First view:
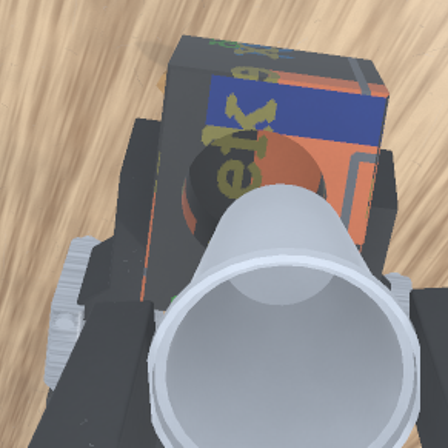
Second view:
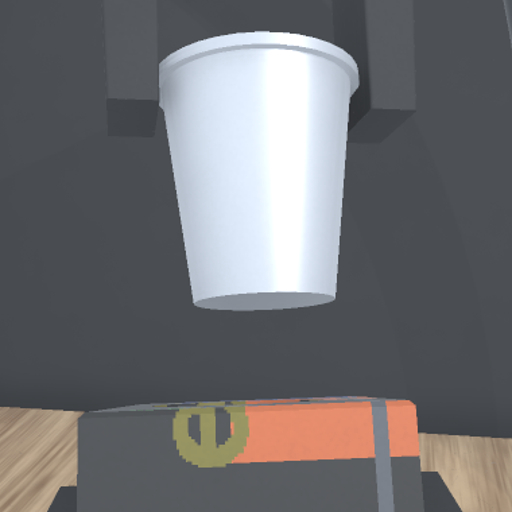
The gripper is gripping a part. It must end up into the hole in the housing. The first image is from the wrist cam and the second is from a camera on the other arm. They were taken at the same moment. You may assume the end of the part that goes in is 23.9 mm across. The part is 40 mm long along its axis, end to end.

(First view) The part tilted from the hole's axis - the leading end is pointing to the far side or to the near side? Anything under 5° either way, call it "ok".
ok

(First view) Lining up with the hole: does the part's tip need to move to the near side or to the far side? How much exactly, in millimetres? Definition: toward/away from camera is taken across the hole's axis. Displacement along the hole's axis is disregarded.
Near side, 2.1 mm

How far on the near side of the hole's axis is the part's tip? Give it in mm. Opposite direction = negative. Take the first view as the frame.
-2.1

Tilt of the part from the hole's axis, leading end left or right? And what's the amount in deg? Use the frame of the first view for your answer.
0°

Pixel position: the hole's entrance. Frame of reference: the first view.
(254, 198)

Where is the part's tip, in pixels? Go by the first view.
(280, 246)

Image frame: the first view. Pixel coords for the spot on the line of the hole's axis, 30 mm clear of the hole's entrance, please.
(251, 273)

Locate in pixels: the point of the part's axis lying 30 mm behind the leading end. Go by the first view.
(283, 341)

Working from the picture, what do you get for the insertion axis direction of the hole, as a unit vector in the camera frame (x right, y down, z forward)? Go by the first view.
[-0.03, -0.20, 0.98]

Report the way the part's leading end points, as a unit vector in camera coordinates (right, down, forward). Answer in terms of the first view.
[-0.03, -0.20, 0.98]

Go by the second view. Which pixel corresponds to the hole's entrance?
(237, 402)

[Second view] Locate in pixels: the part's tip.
(264, 301)

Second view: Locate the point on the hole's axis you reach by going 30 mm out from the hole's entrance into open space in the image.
(232, 227)

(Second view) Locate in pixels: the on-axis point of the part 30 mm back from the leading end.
(257, 134)

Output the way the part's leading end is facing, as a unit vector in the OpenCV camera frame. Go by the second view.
[0.04, 0.98, -0.20]

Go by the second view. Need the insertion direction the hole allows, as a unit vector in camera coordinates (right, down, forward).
[0.04, 0.98, -0.20]

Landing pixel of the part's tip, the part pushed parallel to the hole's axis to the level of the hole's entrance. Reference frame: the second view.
(268, 401)

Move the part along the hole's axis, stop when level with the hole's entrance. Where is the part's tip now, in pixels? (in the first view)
(278, 208)

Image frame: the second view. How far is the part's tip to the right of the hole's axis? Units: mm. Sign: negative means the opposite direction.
+5.1

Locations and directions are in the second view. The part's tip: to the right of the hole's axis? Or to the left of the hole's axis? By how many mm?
Right, 5.1 mm
